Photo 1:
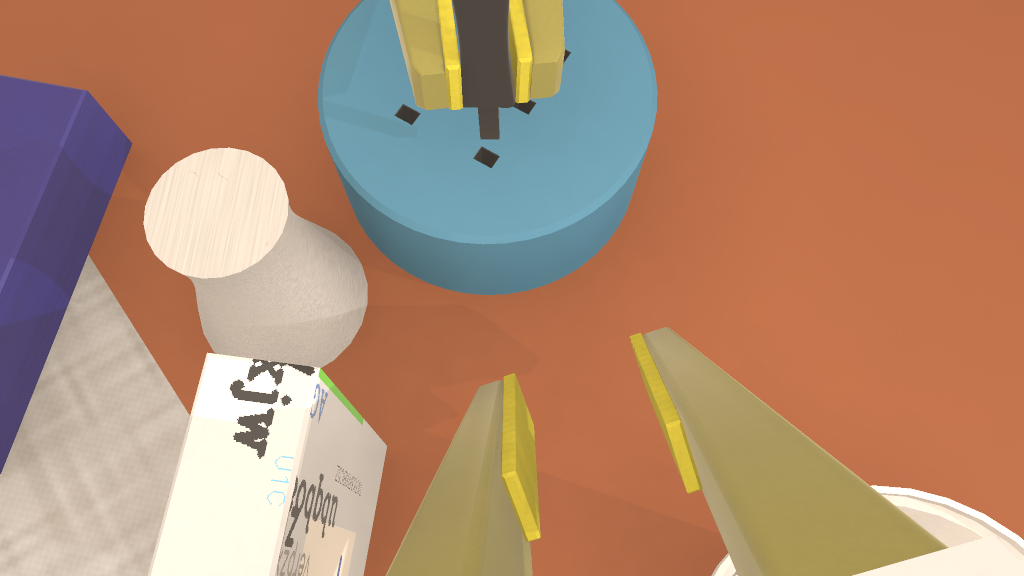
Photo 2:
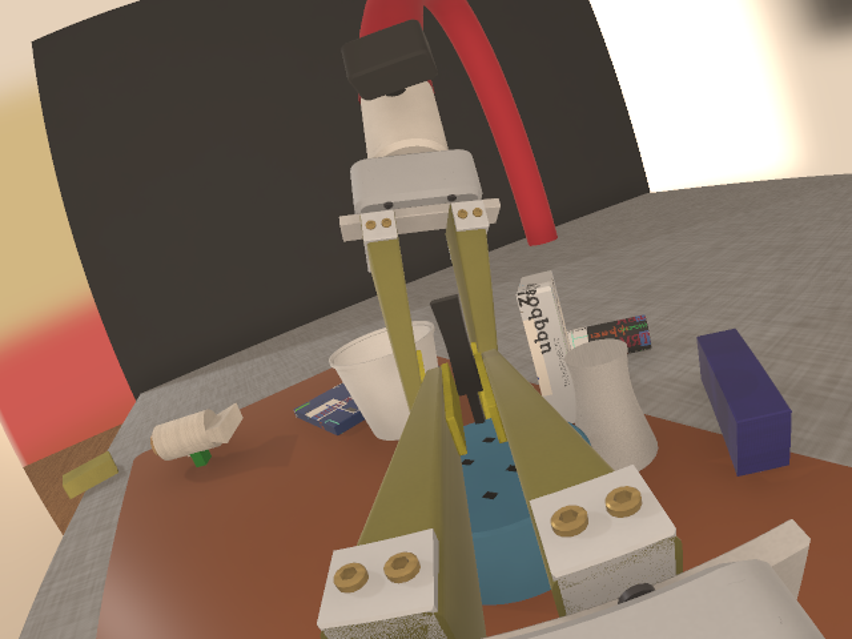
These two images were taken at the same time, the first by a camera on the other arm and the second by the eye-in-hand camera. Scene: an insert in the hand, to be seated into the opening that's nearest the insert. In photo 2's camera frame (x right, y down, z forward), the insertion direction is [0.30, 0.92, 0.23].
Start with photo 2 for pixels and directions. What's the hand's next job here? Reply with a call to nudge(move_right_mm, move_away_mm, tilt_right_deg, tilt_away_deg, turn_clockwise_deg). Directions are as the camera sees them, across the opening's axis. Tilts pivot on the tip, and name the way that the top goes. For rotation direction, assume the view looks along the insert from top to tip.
nudge(1.0, 0.3, -1, 1, 30)

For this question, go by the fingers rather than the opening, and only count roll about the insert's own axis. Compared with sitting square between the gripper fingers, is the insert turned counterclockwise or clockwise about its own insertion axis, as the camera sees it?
Clockwise

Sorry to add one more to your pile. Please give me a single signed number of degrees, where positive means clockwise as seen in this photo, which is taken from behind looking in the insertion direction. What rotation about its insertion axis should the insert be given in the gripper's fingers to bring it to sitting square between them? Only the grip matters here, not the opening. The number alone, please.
-9
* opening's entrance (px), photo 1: [486, 157]
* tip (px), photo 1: [490, 134]
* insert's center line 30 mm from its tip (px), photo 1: [483, 33]
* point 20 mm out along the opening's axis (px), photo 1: [483, 102]
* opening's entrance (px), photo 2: [489, 439]
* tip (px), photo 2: [480, 421]
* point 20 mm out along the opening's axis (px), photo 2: [474, 392]
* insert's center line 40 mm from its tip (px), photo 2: [450, 319]
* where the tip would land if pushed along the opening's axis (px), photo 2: [486, 441]
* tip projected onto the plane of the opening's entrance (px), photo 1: [491, 155]
